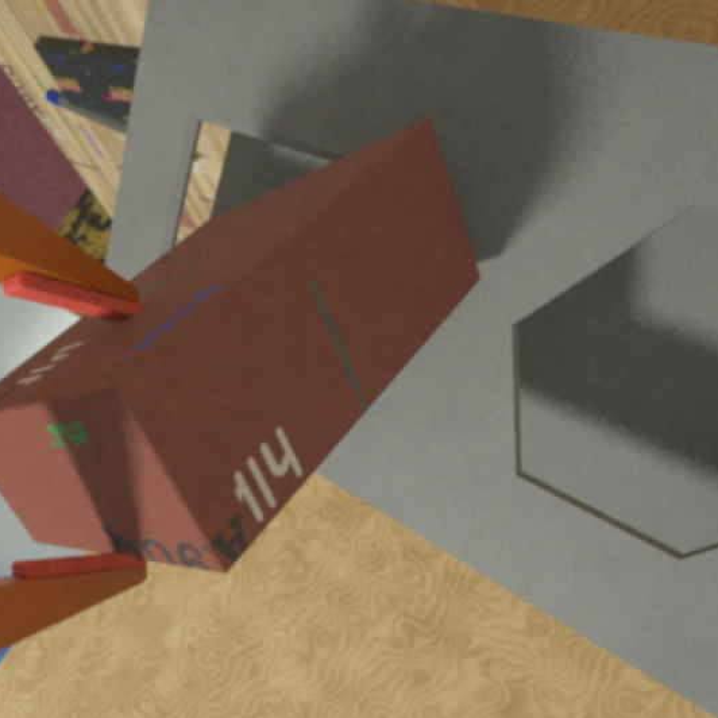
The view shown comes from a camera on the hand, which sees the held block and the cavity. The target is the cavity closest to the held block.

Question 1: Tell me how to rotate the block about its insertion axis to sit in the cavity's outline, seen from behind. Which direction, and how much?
Clockwise, 35 degrees

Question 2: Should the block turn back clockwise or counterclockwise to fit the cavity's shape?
clockwise

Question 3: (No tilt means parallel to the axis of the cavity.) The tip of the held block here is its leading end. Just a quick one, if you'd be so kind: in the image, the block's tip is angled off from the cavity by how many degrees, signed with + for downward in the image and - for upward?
-22°

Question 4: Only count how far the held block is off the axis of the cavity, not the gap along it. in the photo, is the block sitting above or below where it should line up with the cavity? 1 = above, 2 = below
2

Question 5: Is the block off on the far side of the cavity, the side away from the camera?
No

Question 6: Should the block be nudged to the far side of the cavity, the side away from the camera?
Yes

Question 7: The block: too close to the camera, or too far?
Too close
